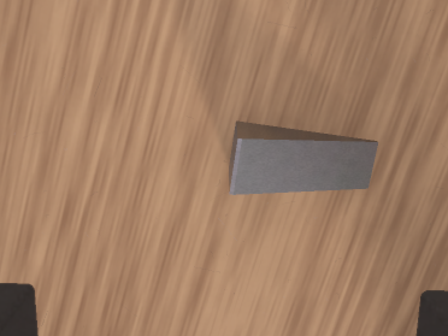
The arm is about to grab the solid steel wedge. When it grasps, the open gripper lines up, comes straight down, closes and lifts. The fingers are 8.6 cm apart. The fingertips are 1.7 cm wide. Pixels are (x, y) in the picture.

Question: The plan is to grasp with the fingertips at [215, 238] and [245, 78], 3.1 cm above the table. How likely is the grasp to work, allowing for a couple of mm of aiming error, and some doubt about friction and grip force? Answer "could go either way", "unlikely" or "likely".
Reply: likely
